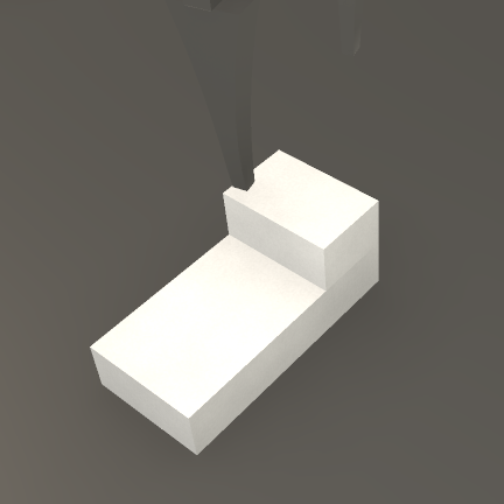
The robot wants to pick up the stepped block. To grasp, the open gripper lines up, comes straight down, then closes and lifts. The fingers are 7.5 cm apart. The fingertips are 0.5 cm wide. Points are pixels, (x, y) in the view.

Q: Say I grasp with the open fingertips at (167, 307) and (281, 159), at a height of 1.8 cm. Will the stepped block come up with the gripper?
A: No
